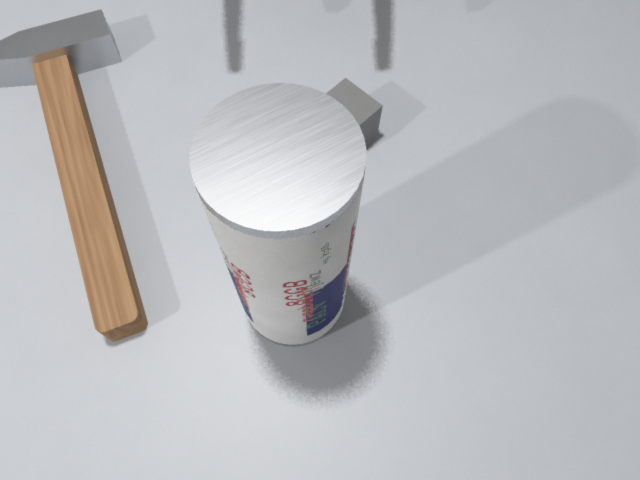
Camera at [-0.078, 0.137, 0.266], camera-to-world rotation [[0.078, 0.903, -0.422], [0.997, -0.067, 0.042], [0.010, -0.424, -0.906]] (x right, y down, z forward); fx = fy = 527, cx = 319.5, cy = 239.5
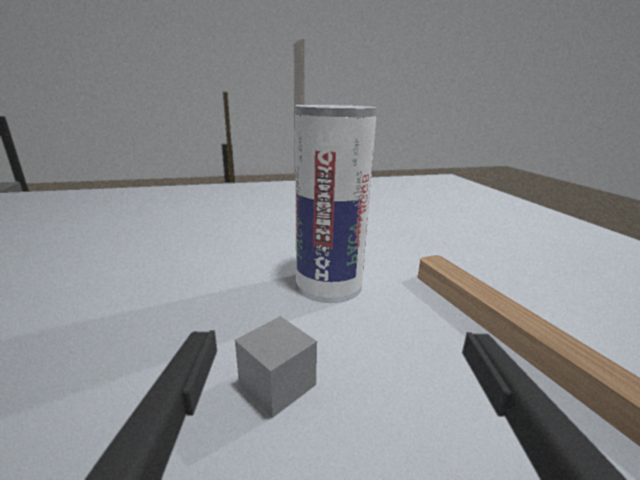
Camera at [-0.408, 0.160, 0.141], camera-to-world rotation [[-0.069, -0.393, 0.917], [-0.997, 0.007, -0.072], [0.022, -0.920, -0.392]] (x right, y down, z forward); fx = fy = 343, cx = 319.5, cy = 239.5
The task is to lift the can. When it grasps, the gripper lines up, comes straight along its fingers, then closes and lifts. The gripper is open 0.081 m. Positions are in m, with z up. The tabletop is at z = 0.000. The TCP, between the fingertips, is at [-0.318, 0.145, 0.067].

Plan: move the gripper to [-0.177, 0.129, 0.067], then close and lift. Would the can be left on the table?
No.
